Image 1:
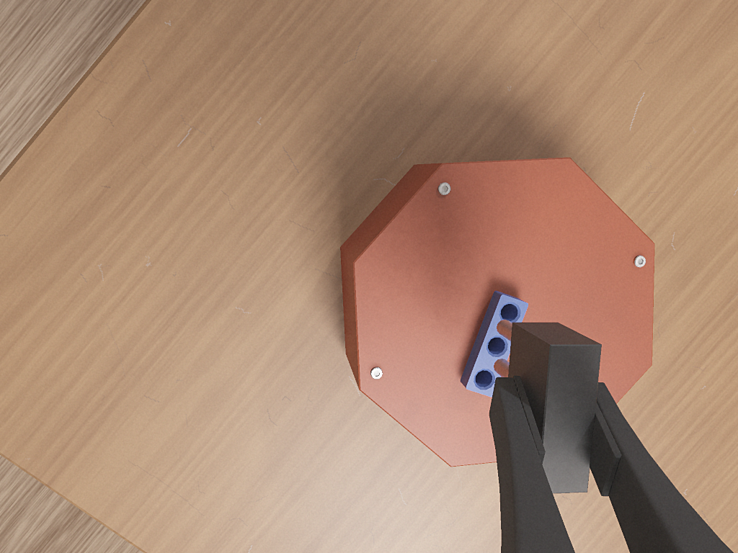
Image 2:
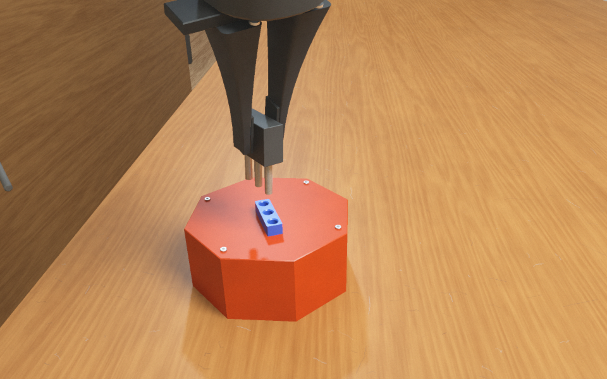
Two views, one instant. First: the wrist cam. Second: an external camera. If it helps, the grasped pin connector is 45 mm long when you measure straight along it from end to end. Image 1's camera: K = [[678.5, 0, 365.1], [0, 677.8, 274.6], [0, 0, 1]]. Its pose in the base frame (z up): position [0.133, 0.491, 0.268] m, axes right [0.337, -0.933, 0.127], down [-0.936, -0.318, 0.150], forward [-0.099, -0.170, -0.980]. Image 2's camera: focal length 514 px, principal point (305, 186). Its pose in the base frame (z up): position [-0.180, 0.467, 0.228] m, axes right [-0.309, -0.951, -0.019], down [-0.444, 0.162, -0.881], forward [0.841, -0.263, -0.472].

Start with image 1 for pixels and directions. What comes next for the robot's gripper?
Tilt the grasped pin connector's tail end 2.2° to the left, pivoting on its leading end. Twist it 17.5° clockwise, as seen from its tail end. Shift the grasped pin connector 6 mm to the right. Then slide it straight in.
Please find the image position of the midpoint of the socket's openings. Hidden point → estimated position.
(497, 346)
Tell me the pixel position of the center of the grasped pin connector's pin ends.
(501, 366)
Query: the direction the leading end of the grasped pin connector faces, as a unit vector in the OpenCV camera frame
[-0.17, -0.16, 0.97]
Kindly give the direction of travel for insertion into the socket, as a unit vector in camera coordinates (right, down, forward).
[-0.13, -0.15, 0.98]
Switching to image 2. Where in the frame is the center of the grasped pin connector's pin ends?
(258, 185)
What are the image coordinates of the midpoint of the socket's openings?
(268, 212)
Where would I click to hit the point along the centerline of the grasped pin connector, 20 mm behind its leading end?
(257, 156)
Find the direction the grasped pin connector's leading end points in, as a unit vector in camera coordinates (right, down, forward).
[-0.01, 0.89, 0.46]
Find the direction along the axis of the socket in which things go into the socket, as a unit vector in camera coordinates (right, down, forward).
[0.02, 0.88, 0.47]
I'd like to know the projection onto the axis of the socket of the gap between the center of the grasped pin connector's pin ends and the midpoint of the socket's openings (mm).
22
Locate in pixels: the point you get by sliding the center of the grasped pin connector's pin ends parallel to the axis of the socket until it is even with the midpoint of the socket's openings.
(260, 215)
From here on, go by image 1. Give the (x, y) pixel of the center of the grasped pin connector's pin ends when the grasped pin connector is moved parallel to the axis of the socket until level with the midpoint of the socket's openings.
(479, 347)
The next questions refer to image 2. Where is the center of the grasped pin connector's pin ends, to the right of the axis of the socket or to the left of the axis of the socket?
Left
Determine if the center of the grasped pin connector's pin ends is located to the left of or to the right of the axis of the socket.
Left
